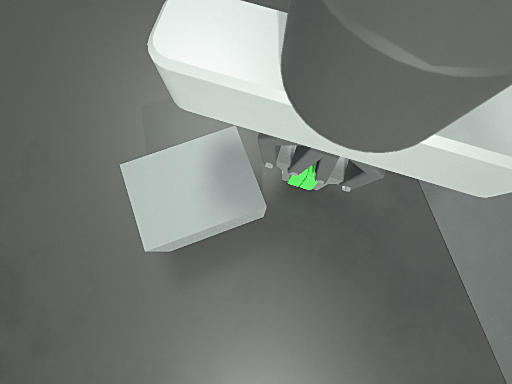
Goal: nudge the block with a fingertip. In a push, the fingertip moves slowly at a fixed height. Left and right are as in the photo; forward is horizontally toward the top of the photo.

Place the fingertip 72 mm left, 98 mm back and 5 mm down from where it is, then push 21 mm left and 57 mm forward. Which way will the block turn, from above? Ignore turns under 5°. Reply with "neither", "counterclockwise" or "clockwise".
clockwise
